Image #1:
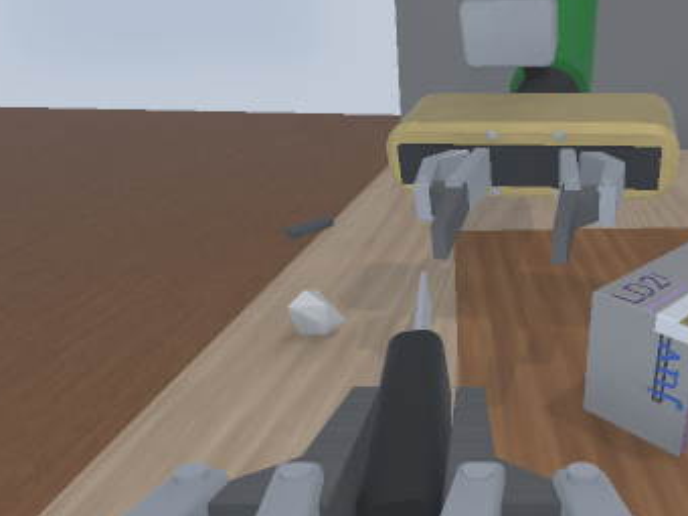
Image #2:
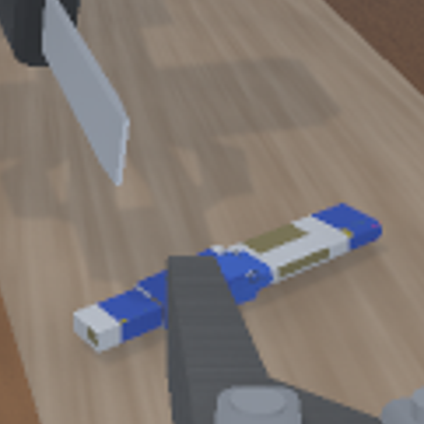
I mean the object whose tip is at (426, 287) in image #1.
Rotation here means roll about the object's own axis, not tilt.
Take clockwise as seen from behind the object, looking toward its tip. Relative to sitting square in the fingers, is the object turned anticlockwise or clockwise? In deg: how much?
Anticlockwise, 7°

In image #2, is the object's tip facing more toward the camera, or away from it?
Toward
